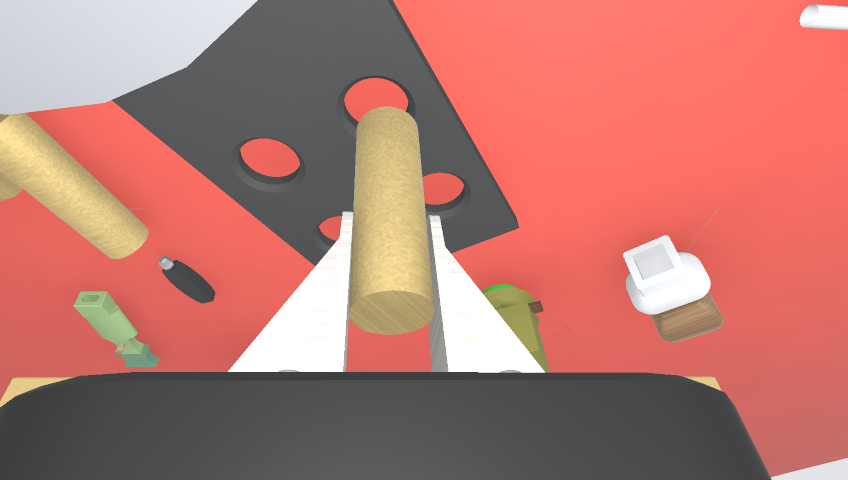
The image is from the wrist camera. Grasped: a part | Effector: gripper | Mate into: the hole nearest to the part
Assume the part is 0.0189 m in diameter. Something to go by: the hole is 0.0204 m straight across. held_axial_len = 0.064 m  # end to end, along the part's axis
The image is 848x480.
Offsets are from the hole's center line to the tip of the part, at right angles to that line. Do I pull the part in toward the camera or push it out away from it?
Pull it in toward the camera, 3.6 mm.
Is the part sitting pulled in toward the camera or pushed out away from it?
Pushed out away from the camera, 3.6 mm.
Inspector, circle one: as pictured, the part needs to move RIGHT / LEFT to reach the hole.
Left
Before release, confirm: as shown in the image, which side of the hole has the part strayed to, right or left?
Right
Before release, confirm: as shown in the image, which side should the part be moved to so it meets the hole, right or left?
Left
